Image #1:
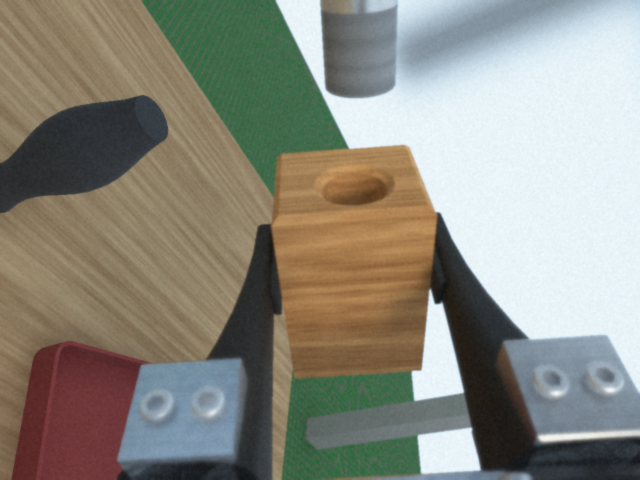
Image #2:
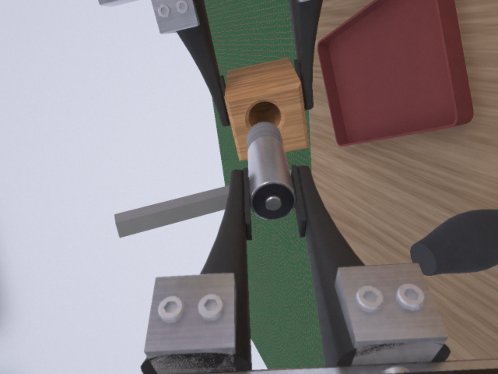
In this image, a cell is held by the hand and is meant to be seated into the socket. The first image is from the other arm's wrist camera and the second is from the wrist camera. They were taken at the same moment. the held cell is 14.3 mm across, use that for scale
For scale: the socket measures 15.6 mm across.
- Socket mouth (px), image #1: x=353, y=183
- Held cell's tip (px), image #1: x=359, y=86
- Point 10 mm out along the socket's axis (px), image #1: x=352, y=144
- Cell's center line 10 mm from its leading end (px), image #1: x=359, y=35
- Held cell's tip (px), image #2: x=264, y=137
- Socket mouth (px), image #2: x=264, y=118
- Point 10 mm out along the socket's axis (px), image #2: x=266, y=126
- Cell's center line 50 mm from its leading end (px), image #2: x=273, y=202
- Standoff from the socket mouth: 23 mm
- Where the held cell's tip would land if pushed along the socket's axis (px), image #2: x=261, y=118
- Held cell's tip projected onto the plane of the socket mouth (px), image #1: x=361, y=184
